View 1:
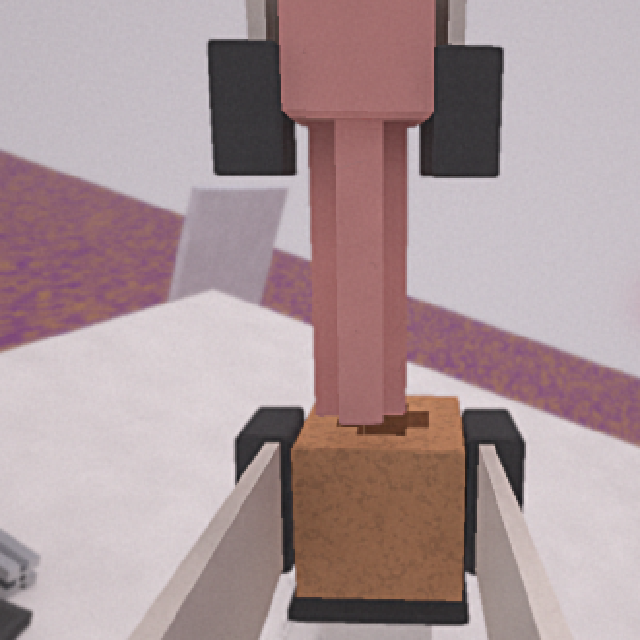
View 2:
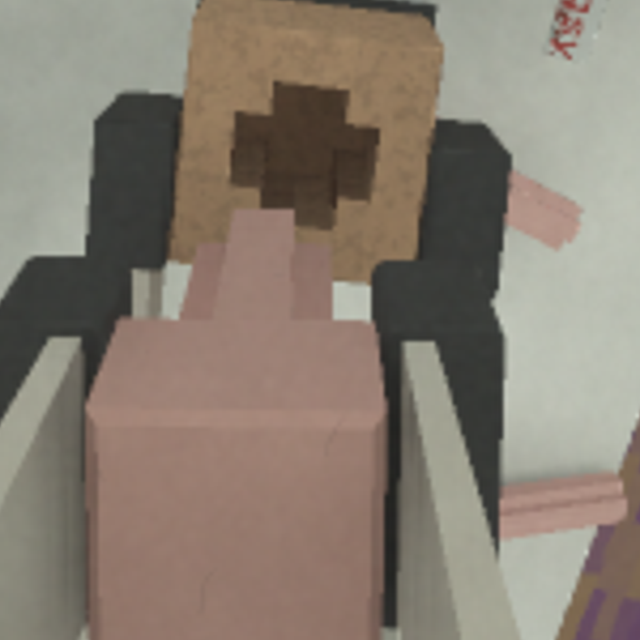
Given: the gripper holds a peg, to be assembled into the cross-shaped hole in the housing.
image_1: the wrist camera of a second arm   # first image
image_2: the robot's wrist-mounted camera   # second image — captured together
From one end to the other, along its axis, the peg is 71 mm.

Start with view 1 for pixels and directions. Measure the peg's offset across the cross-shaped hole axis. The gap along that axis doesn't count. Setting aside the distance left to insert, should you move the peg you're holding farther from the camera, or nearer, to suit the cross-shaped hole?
Farther
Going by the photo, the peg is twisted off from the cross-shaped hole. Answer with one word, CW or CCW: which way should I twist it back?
CW
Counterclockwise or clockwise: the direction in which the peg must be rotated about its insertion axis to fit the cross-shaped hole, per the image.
clockwise
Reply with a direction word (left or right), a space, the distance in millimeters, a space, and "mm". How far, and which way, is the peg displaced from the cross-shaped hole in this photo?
left 4 mm
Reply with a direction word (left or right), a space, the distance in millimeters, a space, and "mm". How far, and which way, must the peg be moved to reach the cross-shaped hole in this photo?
right 4 mm
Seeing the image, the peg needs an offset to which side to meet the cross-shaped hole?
The right
